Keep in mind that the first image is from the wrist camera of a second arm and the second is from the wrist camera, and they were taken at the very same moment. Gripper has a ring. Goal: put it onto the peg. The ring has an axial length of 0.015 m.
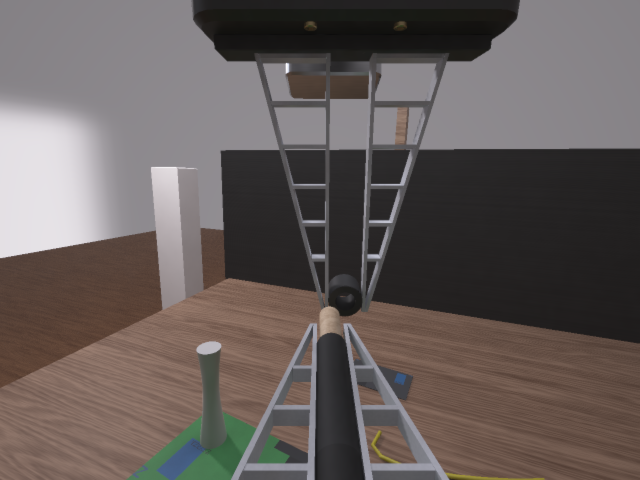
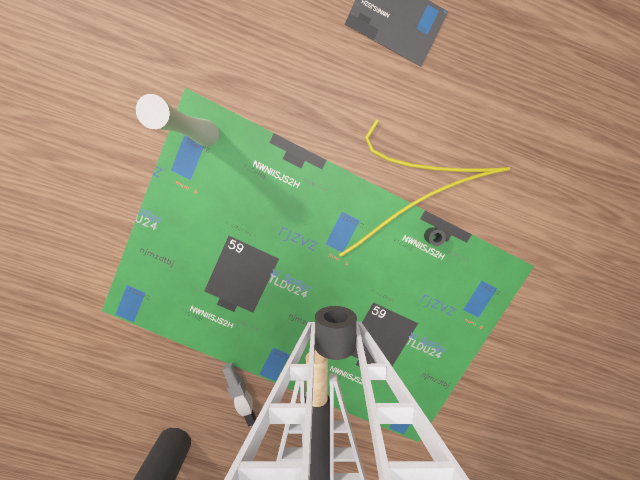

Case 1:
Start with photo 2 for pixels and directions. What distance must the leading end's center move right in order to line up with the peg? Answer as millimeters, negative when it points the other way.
-8.6

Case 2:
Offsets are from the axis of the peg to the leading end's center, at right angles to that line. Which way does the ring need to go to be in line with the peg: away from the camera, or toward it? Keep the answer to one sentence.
It needs to go away from the camera.

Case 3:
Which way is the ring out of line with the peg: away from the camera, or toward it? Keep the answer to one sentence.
It is out of line toward the camera.
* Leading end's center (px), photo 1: (345, 301)
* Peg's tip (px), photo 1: (329, 315)
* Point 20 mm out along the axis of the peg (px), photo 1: (328, 297)
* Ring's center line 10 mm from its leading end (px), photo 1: (344, 292)
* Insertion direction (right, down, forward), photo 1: [0.00, 0.27, -0.96]
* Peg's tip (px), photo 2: (316, 357)
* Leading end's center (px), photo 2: (335, 346)
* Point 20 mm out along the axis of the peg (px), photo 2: (315, 318)
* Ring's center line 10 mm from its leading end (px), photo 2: (335, 327)
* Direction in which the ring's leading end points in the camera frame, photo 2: [0.00, 0.96, 0.29]
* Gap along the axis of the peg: 8.1 mm
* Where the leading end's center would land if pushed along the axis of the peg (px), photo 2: (335, 362)
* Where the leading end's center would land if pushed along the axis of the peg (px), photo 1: (346, 309)
